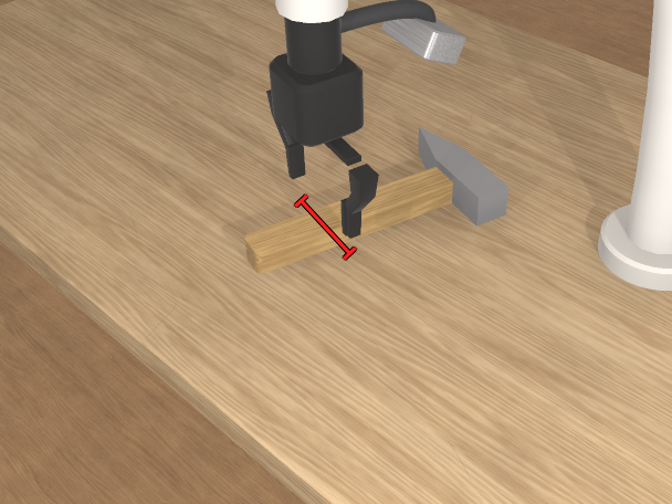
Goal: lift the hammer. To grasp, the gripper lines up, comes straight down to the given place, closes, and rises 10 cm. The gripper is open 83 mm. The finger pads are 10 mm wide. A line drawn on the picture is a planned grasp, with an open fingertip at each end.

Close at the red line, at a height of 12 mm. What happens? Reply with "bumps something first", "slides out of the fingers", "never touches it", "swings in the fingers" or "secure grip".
swings in the fingers
